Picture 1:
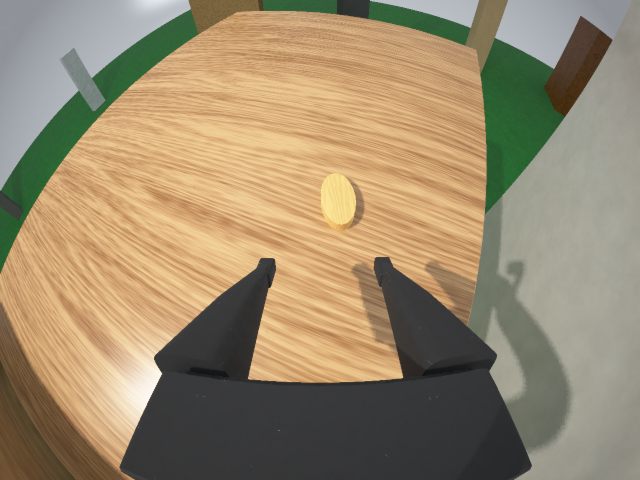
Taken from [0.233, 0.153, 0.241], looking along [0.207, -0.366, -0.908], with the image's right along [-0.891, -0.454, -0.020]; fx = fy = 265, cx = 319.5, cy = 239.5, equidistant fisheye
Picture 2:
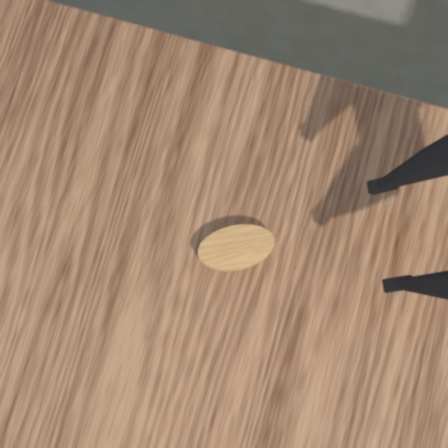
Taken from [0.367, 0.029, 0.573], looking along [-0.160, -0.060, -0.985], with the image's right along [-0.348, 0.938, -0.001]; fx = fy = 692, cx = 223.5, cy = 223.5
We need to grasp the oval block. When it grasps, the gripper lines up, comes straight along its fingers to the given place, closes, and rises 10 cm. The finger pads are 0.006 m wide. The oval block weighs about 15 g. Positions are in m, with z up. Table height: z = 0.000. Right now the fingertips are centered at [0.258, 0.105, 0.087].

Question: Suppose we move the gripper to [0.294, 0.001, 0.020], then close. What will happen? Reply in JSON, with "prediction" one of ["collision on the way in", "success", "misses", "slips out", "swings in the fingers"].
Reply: {"prediction": "misses"}
